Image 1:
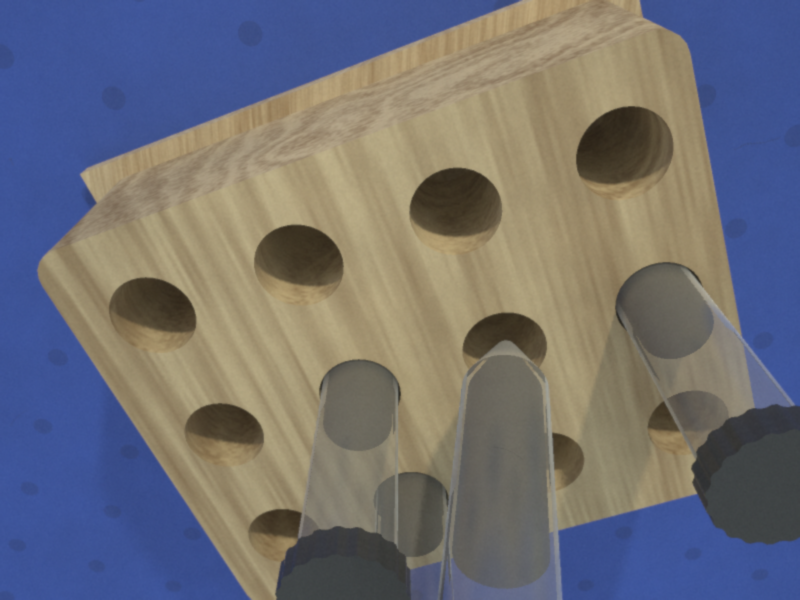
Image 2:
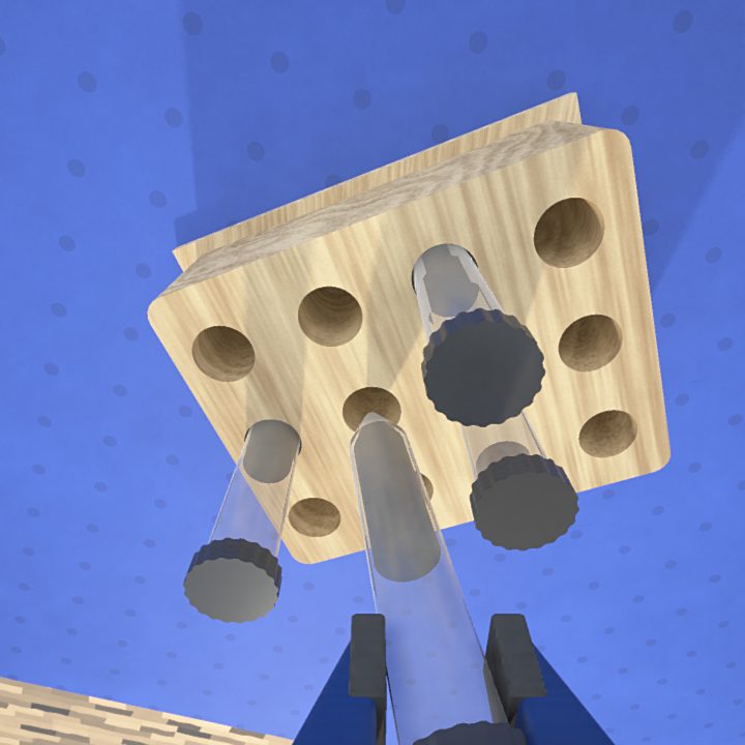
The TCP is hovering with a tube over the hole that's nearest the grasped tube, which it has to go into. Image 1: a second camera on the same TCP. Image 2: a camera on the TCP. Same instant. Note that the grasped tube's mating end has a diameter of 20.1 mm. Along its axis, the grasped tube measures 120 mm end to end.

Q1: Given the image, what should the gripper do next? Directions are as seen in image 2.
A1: Tilt the tube's back end 8° left, pivoting on its tip. Shift the tube 1 mm toward the camera. Then guide it straight in.
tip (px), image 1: (506, 349)
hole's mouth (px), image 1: (504, 349)
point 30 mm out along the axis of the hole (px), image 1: (521, 421)
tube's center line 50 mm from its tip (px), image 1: (502, 488)
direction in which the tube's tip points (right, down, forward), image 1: [0.14, -0.48, 0.87]
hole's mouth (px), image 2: (371, 412)
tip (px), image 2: (371, 418)
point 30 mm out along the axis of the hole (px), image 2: (371, 463)
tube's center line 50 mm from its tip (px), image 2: (395, 512)
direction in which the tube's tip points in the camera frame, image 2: [-0.14, -0.45, 0.89]
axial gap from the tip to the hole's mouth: 2 mm
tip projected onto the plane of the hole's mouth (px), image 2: (371, 415)
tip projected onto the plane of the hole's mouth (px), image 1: (505, 345)
